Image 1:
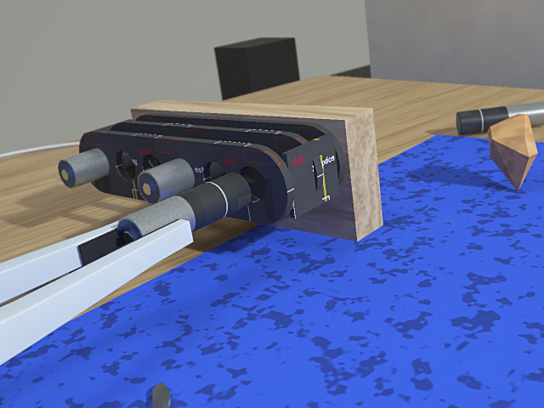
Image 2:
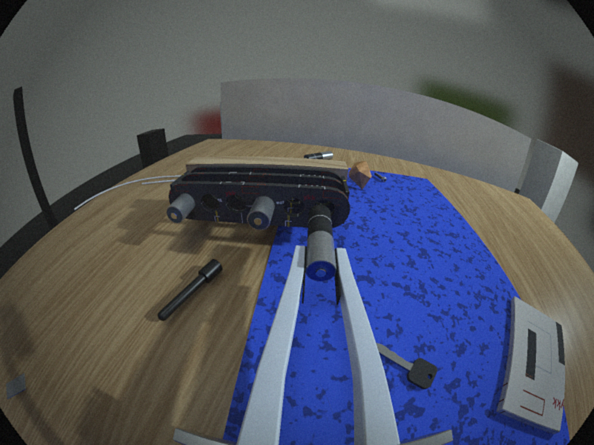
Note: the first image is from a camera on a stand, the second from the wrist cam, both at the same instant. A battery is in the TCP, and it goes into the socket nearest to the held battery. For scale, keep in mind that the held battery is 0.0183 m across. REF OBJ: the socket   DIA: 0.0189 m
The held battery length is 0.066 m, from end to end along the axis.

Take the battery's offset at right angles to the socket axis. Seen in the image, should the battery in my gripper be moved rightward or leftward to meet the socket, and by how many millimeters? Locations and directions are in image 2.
Rightward, 3.8 mm

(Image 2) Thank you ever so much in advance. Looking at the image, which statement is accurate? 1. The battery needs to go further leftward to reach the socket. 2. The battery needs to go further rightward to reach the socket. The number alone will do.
2
